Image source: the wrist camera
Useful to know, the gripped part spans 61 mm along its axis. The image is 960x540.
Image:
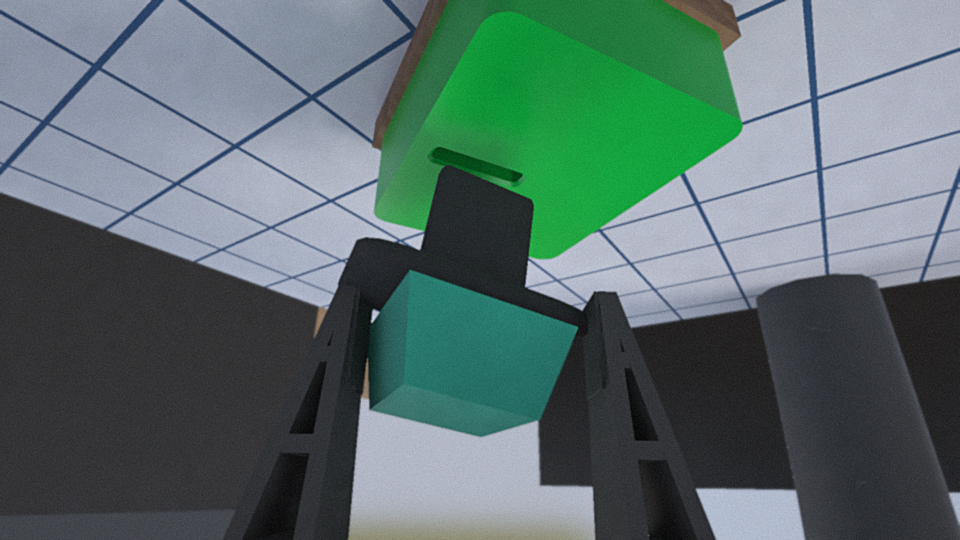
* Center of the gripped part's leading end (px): (488, 187)
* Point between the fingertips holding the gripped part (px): (477, 299)
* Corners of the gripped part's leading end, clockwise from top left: (446, 163), (534, 200), (525, 208), (440, 173)
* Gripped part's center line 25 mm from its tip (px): (474, 265)
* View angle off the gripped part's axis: 50 deg
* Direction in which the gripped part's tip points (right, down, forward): [0.14, -0.86, 0.50]
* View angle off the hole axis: 54 deg
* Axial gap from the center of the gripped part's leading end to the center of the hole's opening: 11 mm
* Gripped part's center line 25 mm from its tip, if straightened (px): (486, 271)
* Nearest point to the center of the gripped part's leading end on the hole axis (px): (477, 199)
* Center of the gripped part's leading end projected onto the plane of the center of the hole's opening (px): (488, 155)
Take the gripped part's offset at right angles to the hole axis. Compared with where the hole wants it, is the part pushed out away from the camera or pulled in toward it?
Pulled in
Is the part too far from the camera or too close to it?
Too close to the camera, by 6 mm.
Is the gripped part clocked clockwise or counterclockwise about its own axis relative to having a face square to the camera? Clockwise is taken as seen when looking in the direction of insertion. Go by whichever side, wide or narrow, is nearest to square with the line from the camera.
Clockwise
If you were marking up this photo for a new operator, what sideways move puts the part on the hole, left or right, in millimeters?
Left, 3 mm
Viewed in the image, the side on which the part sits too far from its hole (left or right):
Right
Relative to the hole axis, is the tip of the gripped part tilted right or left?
Right
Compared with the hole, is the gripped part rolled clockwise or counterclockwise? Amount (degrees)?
2 deg counterclockwise
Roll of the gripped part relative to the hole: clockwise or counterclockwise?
Counterclockwise
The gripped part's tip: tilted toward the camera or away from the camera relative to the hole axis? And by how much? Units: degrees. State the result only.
6 deg away
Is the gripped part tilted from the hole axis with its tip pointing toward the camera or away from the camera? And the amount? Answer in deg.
6 deg away
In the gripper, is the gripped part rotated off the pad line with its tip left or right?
Right
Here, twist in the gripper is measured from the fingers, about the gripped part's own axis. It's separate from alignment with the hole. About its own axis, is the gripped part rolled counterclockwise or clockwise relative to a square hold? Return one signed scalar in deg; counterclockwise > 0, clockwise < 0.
-24
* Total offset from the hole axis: 7 mm
